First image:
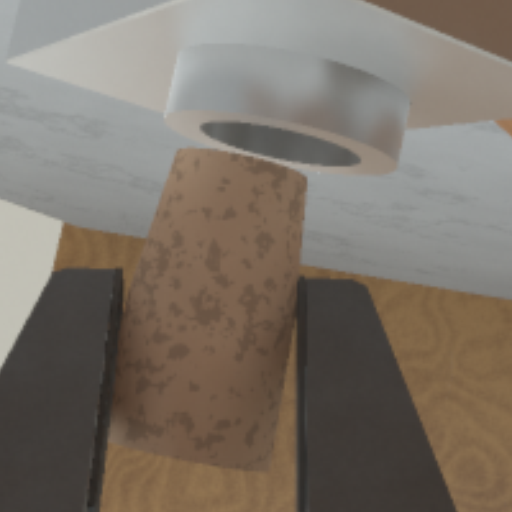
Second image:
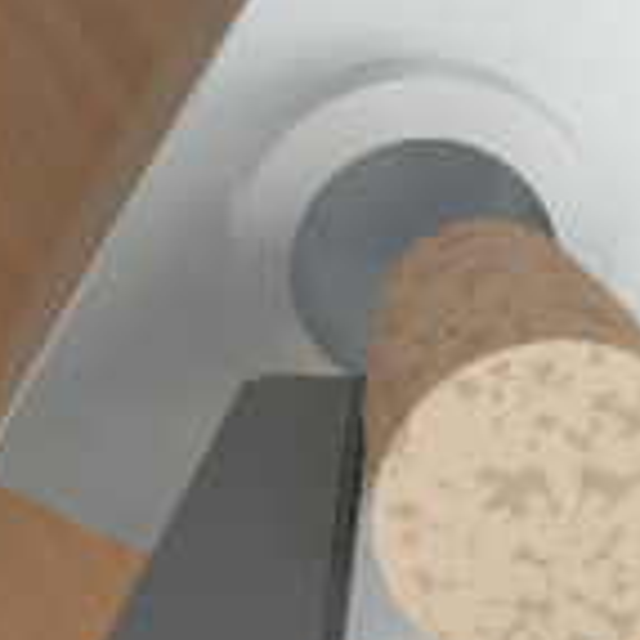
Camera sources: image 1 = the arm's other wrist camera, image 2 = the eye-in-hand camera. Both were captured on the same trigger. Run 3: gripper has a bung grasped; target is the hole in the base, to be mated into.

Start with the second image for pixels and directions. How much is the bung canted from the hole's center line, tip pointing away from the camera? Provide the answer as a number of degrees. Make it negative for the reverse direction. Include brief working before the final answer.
If it were straight, the bung would be seen about 20° from end-on
It's seen about 20° from end-on
Its rear end leans 20 - 20 = 0°
Answer: 0

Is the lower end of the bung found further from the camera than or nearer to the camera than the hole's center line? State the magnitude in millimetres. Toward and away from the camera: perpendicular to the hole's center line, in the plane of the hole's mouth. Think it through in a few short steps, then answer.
The second image: tip at (484, 323), hole at (426, 269)
The first image: tip at (242, 166), hole at (280, 145)
Let g be the gap along the axis, d the offset away from the second image's camera, and s the offset to the right in the second image
s ≈ 2.5 mm
In the second image it looks 4.6 mm out along the axis: 0.31 g + 0.95 d - 0.03 s = 4.6
In the first image it looks 3.1 mm out along the axis: 0.98 g - 0.17 d + 0.06 s = 3.1
Solving: g = 3.7 mm, d = 3.7 mm
Answer: Further, 3.7 mm

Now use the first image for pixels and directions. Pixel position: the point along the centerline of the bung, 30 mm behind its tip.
(183, 437)

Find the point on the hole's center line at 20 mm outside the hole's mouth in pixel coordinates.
(243, 319)

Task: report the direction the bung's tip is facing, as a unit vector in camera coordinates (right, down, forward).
[0.20, -0.97, 0.11]

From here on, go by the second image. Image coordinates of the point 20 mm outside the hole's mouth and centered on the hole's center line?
(456, 368)

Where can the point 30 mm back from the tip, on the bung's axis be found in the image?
(549, 500)

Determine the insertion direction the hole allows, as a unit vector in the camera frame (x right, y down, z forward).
[-0.18, -0.31, 0.93]

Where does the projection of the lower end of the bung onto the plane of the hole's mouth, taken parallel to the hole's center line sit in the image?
(477, 306)

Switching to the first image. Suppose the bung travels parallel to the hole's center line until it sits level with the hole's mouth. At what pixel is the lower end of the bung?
(248, 133)
